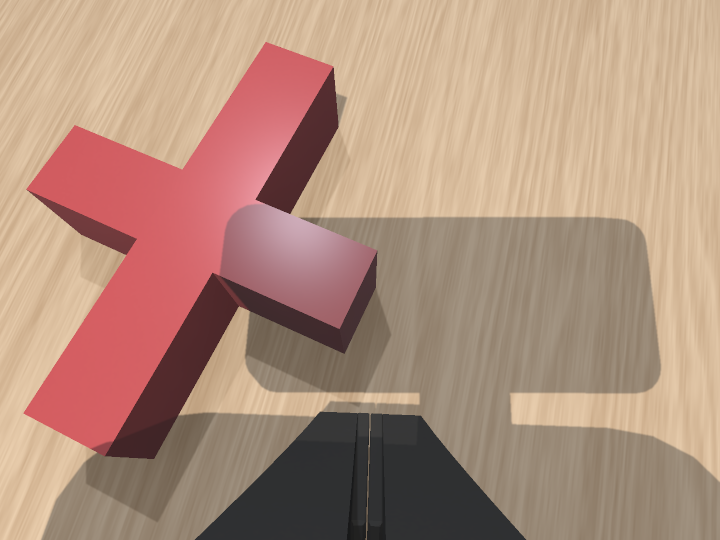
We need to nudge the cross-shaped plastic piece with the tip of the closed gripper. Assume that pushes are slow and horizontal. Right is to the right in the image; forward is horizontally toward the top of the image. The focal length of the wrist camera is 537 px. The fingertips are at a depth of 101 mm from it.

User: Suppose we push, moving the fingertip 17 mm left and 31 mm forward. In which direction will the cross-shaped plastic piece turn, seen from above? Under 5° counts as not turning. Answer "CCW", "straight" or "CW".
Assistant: CCW
